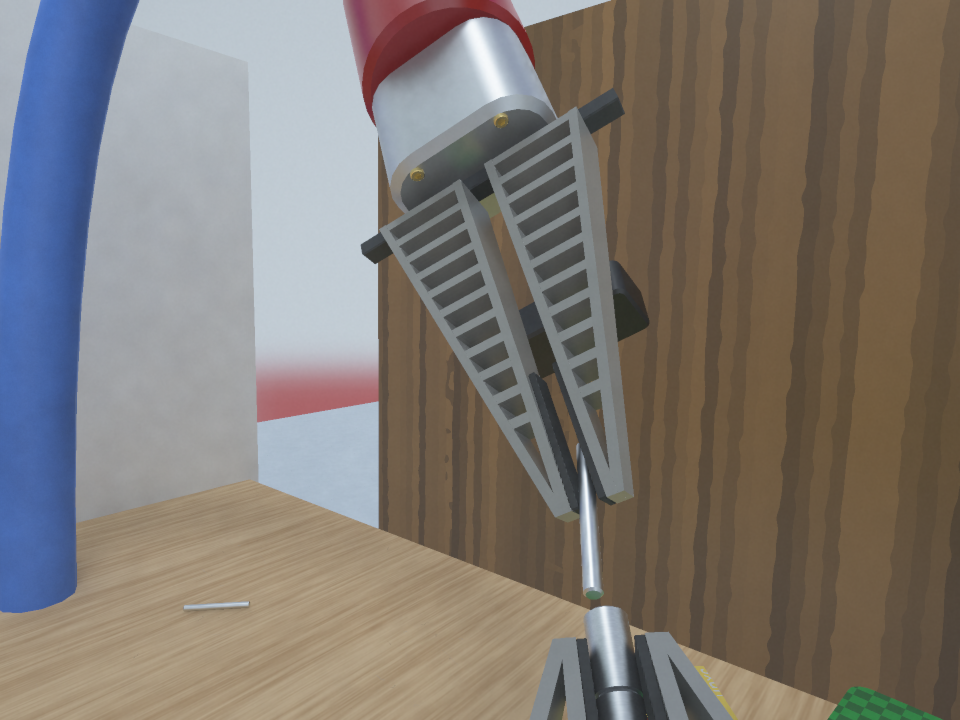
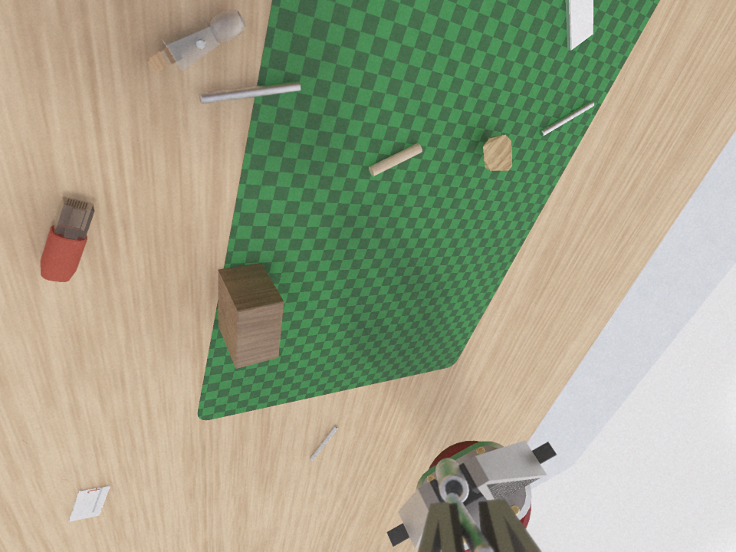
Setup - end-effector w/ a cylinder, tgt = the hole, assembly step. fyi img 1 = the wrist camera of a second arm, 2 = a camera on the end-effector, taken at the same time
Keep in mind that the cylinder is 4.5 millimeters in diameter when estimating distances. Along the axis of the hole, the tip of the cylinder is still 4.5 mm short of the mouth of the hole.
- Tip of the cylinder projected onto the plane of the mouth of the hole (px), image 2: (451, 495)
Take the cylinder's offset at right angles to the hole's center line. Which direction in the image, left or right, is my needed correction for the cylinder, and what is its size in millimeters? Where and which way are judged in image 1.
Right, 1.8 mm
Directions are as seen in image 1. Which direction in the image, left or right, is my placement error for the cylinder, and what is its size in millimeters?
Left, 1.8 mm
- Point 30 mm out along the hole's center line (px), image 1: (587, 505)
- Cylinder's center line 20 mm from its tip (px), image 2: (463, 519)
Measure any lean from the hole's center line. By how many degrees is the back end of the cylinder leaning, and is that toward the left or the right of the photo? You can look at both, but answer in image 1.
4.5°, toward the right.
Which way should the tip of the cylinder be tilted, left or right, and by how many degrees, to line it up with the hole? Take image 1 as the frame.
Right, 4.5 degrees
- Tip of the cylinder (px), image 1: (593, 595)
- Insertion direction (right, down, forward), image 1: [-0.01, 0.61, -0.80]
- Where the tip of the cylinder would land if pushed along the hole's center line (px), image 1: (596, 614)
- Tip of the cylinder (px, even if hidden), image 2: (452, 500)
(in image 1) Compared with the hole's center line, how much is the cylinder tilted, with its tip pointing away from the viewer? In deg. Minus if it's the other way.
-1.3
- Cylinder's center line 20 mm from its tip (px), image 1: (588, 521)
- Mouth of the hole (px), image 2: (454, 489)
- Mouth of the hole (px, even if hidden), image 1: (605, 616)
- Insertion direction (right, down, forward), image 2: [0.09, 0.15, 0.98]
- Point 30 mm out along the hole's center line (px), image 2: (465, 524)
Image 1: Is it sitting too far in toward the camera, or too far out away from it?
Too far in toward the camera
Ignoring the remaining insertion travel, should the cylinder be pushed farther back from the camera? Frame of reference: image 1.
Yes.
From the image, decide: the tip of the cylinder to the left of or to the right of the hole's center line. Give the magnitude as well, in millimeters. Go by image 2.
1.5 mm left
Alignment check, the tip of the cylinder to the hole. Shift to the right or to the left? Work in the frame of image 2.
Right
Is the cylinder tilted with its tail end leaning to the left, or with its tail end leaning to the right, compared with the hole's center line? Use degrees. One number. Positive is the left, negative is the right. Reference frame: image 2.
-4.2
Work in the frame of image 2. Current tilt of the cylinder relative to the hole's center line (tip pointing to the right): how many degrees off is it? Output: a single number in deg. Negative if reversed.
-4.2
